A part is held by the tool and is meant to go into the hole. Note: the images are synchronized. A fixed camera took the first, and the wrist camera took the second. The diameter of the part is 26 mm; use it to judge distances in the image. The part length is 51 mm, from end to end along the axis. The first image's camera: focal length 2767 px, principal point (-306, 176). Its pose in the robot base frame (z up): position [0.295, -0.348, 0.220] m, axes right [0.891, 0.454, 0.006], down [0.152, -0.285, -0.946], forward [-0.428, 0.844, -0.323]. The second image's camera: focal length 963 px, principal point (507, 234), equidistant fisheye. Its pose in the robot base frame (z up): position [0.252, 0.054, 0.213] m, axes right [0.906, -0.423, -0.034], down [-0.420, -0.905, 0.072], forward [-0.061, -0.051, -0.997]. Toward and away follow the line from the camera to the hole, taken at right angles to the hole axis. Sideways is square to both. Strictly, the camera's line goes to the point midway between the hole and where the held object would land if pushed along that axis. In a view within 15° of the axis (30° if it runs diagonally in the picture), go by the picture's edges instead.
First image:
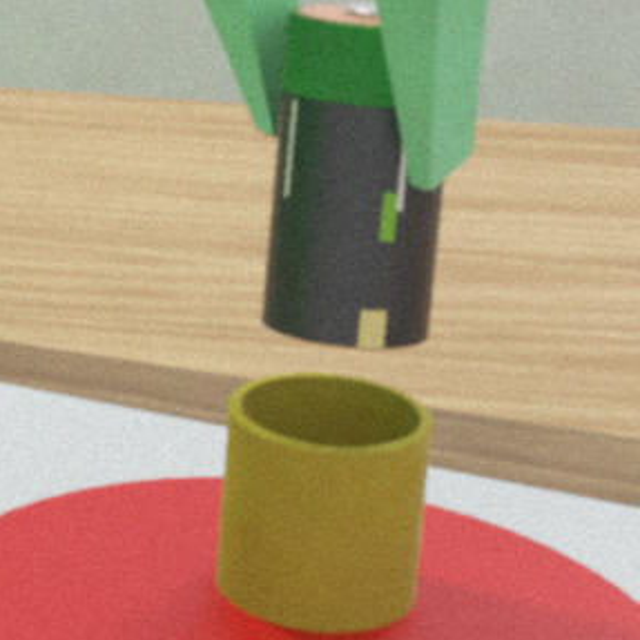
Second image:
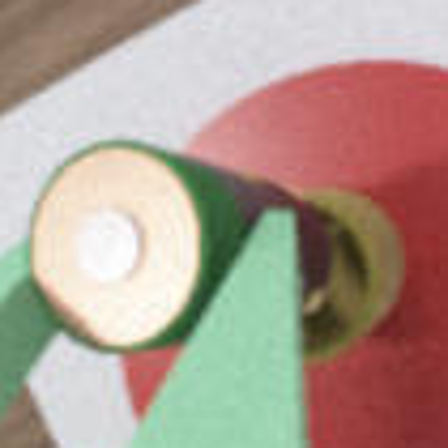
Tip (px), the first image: (344, 330)
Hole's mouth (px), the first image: (330, 410)
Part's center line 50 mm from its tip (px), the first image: (374, 15)
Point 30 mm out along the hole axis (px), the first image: (345, 231)
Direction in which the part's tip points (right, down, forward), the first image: [-0.05, 0.98, 0.19]
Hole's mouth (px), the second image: (293, 280)
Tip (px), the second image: (260, 257)
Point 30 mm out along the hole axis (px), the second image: (243, 303)
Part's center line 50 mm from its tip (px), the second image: (111, 246)
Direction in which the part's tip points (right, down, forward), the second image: [0.12, 0.05, 0.99]
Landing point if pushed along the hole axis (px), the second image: (278, 251)
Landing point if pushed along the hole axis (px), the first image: (338, 397)

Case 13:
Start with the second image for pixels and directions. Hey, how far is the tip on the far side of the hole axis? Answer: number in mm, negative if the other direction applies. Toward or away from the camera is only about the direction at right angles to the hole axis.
0.6

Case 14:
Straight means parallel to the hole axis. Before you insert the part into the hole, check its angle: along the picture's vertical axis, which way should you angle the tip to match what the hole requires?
Up

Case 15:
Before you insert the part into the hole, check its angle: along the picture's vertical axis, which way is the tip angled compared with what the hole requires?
Down

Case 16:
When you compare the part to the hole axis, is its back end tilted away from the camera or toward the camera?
Away

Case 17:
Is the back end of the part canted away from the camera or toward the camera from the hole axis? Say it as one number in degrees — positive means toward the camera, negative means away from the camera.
-2

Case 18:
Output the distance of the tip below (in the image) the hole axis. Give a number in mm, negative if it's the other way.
-5.8

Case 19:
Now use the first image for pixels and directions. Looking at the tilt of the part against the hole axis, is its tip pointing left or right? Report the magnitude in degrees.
0°
